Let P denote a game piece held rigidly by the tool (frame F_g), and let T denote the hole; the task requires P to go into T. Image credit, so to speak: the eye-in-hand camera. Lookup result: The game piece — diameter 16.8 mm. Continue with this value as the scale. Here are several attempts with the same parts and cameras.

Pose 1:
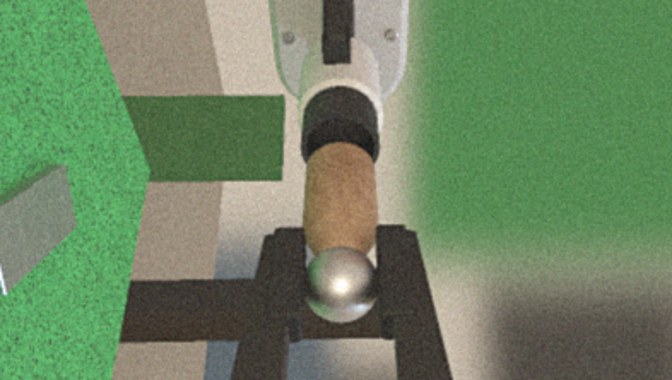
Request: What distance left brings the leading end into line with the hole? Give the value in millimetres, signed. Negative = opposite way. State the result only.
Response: 0.0
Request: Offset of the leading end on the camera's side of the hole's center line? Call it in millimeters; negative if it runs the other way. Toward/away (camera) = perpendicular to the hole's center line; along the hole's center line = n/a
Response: 0.0
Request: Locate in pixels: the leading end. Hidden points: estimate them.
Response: (340, 171)
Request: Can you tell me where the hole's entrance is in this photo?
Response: (340, 148)
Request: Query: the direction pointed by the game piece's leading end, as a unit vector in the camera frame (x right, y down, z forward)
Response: [-0.01, -0.67, 0.74]

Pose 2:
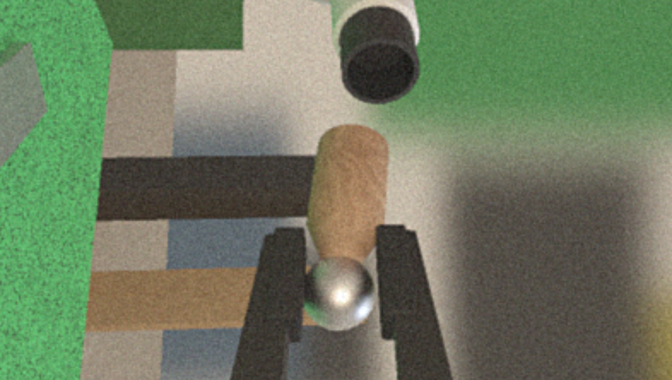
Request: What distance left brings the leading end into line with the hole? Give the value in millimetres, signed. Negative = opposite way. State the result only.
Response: -8.6
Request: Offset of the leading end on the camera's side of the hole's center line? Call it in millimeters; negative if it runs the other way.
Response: -0.4
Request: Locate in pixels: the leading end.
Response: (353, 148)
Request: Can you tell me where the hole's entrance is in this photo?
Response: (380, 72)
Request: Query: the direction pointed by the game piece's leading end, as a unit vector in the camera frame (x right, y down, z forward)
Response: [0.08, -0.84, 0.53]
